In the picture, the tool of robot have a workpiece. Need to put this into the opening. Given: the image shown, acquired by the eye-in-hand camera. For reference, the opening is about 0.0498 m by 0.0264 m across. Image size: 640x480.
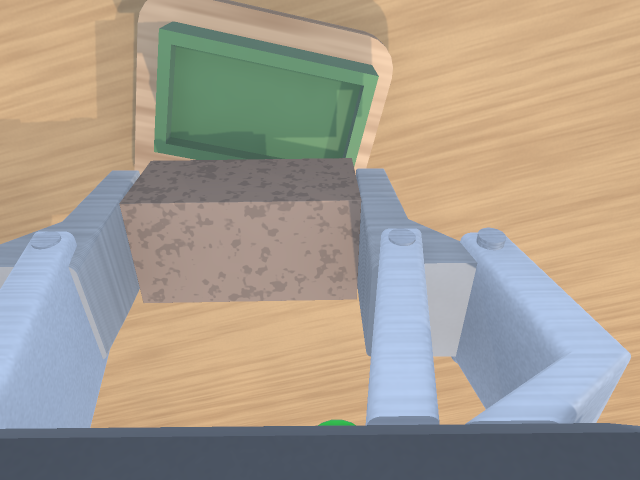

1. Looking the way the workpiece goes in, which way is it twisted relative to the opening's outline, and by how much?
Counterclockwise, 12°
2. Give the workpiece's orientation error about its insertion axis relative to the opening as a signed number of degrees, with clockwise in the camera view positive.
-12°
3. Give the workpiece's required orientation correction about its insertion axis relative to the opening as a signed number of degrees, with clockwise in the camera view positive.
12°
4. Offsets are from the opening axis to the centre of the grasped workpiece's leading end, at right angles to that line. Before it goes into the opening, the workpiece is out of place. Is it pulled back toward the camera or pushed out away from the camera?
Pushed out
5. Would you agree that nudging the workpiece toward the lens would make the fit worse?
No
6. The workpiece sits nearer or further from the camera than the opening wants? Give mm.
Further, 18.5 mm.
